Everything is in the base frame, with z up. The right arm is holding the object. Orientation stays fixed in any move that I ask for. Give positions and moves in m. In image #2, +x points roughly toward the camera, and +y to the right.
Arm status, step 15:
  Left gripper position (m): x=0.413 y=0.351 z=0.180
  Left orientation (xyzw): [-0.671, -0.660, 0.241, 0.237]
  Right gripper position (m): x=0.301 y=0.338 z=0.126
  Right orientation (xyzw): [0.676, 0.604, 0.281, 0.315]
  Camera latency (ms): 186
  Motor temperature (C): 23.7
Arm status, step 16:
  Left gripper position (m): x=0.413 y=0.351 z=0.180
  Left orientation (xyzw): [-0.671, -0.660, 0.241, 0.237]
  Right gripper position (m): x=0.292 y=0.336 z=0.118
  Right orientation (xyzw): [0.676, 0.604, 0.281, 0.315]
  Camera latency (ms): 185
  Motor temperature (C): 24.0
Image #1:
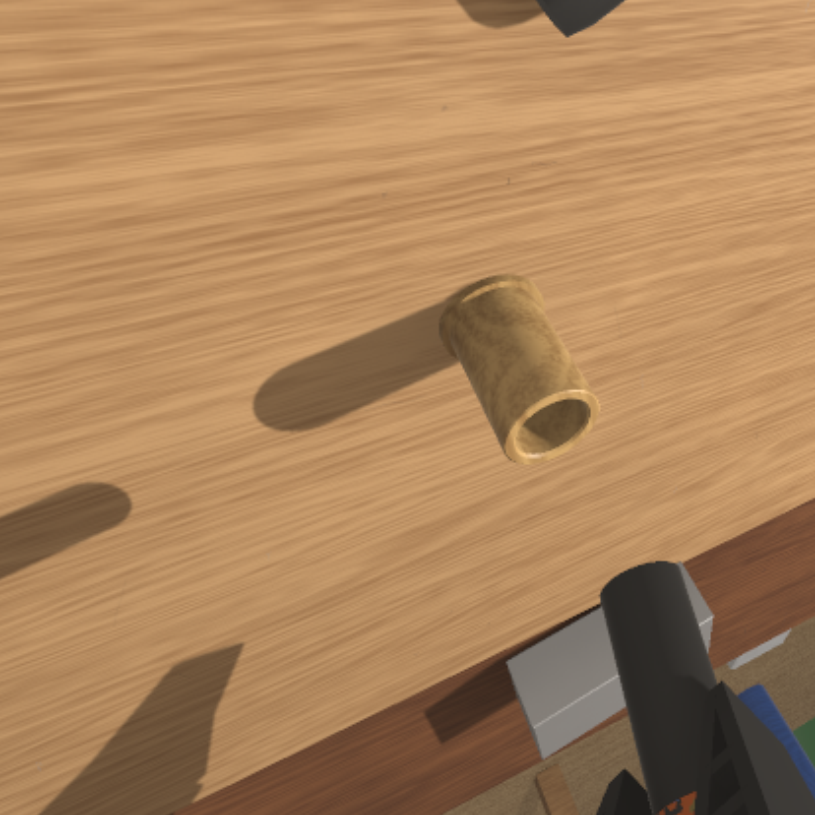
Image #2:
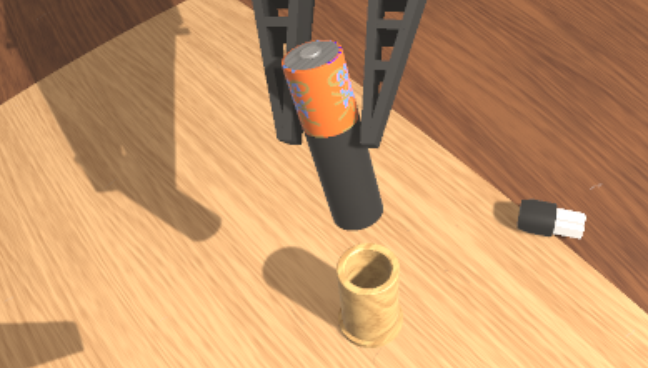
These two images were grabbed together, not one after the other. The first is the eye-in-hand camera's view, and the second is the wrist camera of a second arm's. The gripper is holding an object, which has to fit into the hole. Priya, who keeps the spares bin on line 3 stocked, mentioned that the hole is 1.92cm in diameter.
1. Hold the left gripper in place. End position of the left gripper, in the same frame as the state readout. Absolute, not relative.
x=0.413 y=0.351 z=0.180

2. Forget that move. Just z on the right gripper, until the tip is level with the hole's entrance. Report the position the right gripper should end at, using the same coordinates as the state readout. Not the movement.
x=0.292 y=0.336 z=0.076
